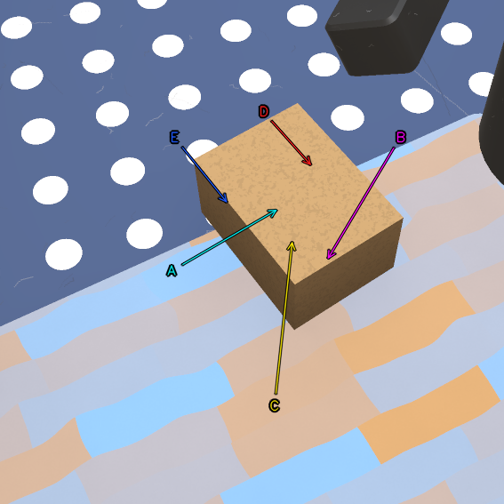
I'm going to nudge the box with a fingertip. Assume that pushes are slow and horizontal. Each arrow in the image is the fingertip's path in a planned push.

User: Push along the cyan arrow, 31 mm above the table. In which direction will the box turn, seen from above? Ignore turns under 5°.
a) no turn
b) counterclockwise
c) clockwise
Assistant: a
